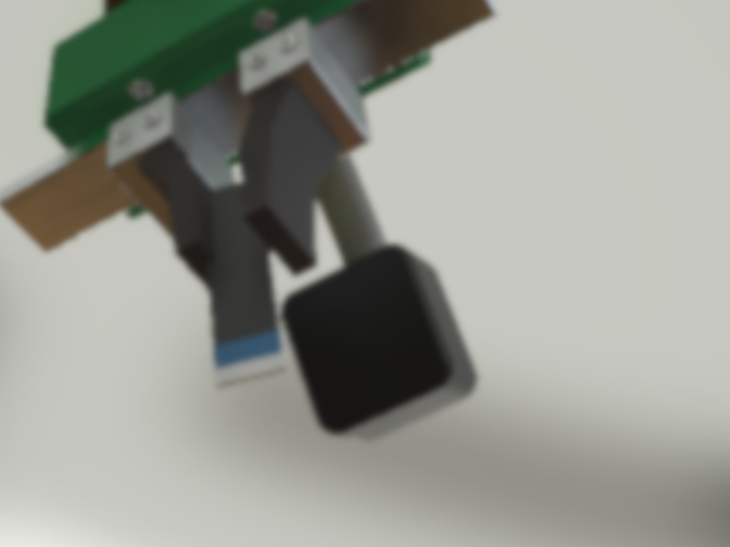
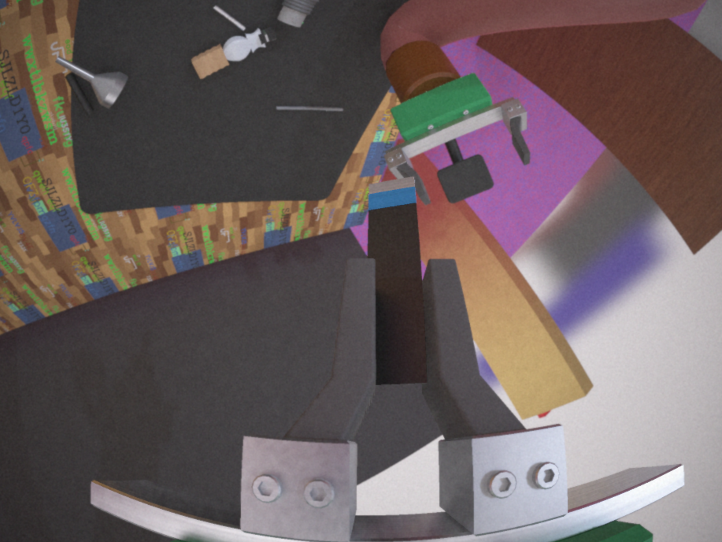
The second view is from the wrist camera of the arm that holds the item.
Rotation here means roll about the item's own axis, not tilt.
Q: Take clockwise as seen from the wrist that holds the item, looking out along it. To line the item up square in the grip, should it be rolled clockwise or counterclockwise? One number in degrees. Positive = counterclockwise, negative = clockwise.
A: -16.1
